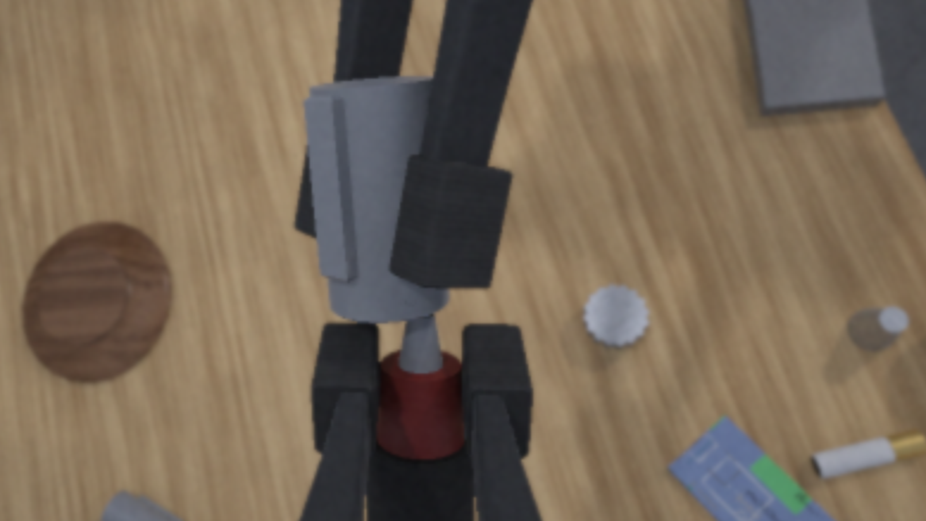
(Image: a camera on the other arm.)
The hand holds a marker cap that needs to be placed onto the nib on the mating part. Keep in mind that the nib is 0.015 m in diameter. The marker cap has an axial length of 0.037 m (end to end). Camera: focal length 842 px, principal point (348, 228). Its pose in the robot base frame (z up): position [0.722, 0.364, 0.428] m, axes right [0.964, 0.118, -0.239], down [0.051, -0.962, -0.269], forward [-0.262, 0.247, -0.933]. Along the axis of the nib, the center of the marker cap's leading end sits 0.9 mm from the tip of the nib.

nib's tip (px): (420, 313)
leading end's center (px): (389, 302)
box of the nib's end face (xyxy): [407, 308, 434, 318]
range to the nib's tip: 13.9 cm
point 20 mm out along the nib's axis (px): (421, 194)
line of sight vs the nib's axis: 68.9°
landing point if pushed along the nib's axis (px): (389, 307)
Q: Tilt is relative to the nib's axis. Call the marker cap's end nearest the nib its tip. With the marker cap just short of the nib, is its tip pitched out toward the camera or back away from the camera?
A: Out toward the camera
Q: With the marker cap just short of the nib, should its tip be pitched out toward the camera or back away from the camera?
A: Back away from the camera
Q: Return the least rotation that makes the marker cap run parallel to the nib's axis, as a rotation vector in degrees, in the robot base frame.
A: [1, 2, -3]
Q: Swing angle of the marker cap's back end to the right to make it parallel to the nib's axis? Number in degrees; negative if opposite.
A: 3.7
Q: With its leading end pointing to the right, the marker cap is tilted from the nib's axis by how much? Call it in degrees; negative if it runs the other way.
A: 3.7
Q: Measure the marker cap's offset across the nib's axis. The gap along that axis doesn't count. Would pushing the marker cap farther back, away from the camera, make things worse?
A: Yes
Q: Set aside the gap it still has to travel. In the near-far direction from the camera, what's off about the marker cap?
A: It's too far from the camera.
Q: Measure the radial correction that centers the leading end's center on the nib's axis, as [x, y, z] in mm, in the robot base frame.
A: [5.6, -0.7, 1.2]
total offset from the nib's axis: 5.7 mm
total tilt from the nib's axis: 4.2°
